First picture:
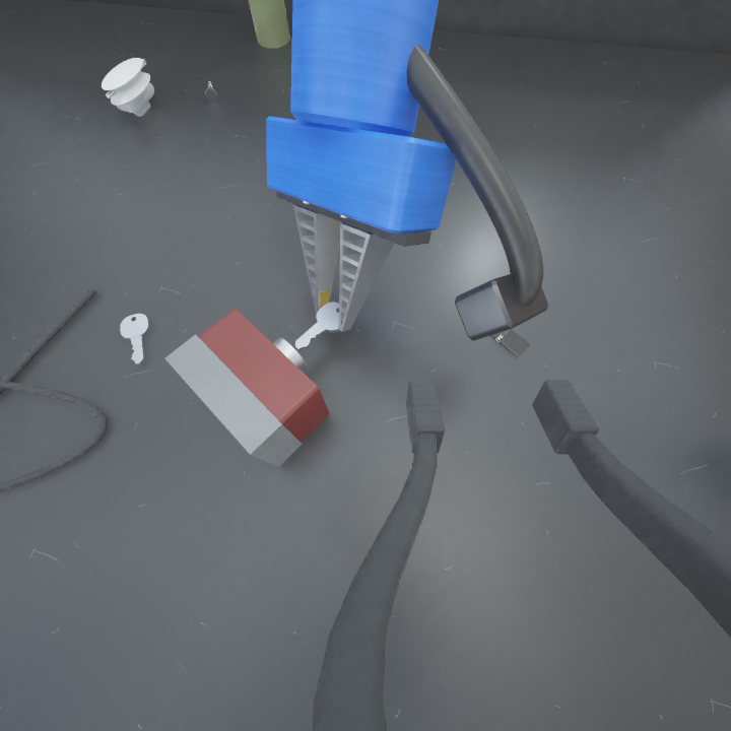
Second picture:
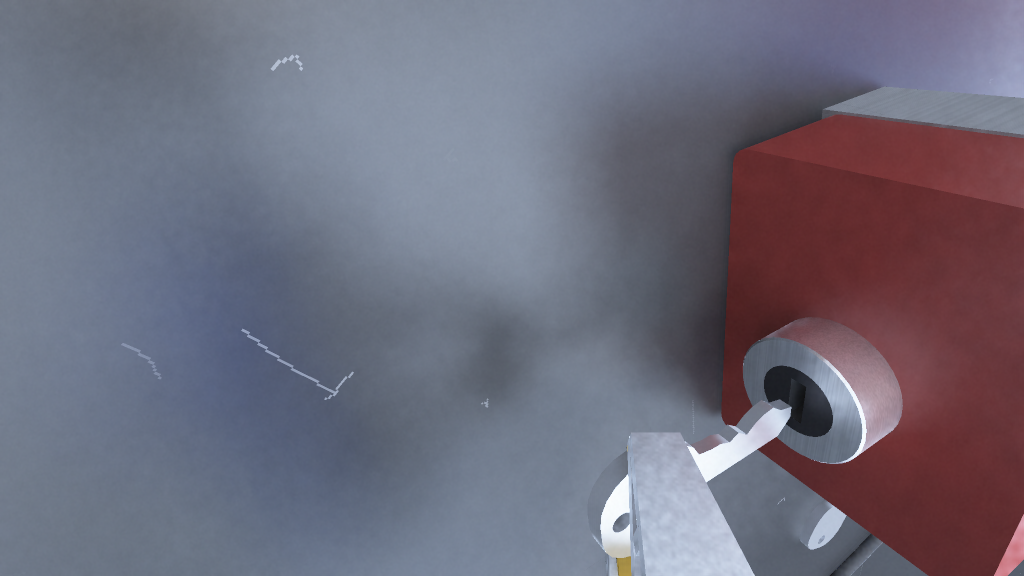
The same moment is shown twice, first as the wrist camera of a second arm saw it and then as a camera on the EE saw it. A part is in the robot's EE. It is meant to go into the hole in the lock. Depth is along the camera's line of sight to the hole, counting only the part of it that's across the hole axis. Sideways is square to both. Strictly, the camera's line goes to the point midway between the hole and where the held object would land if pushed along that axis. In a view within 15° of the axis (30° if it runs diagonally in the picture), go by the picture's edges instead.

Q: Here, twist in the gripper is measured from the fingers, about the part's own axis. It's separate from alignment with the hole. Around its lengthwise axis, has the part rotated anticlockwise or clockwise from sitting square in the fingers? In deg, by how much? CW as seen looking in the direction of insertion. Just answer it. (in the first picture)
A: 18.3 degrees anticlockwise

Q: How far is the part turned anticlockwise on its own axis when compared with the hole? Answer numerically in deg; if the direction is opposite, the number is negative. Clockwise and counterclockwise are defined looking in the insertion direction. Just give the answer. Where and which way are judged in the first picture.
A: 0.0
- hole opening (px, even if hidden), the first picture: [293, 351]
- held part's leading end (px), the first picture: [297, 348]
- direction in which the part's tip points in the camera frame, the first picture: [-0.69, 0.67, -0.27]
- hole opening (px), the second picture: [796, 401]
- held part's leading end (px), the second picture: [784, 408]
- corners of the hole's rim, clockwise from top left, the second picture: [791, 378], [806, 386], [801, 423], [787, 414]
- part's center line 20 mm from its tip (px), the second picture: [706, 457]
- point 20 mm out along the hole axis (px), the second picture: [719, 449]
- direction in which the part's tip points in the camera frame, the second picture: [0.87, -0.36, 0.34]
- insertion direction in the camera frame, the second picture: [0.87, -0.36, 0.34]
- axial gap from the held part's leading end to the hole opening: 3.2 mm
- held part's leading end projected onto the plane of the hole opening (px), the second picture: [796, 401]
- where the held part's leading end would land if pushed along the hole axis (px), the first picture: [293, 351]
